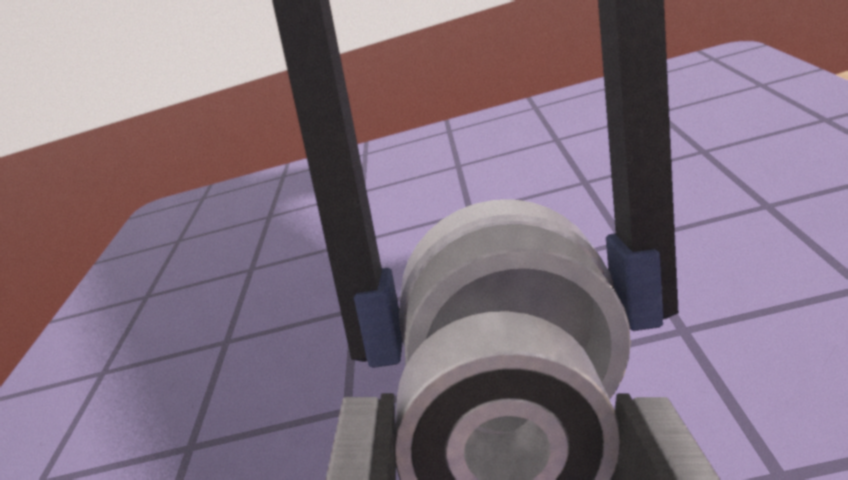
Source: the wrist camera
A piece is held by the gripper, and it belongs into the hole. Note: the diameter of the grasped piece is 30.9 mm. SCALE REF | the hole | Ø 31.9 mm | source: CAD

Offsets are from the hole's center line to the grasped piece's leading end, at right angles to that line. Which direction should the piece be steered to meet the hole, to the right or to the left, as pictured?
It should be steered to the right.
